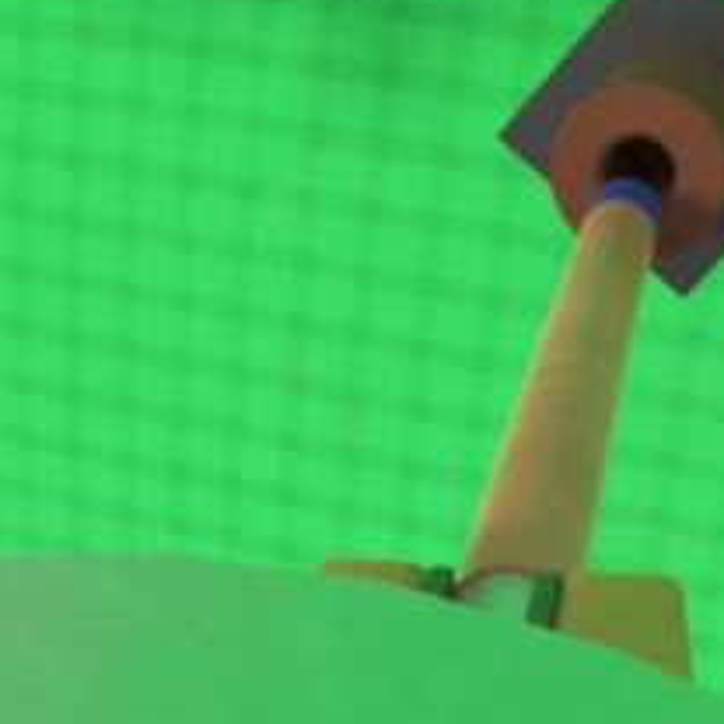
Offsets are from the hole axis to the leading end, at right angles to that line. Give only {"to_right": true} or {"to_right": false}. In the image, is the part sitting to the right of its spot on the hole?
{"to_right": false}
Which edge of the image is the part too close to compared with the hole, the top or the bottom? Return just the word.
bottom
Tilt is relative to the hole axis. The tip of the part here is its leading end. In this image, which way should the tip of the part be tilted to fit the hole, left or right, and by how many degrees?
Right, 5 degrees
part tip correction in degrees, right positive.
5
